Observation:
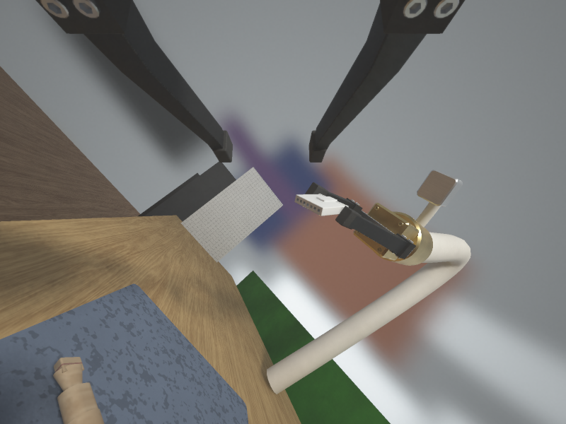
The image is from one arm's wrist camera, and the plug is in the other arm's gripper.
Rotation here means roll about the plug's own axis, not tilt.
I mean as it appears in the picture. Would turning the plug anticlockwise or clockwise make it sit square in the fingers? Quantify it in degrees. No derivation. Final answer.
clockwise, 11°
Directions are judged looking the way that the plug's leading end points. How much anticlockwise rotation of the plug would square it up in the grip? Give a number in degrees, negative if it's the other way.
11
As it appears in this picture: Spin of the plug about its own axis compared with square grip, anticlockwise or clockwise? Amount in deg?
anticlockwise, 11°
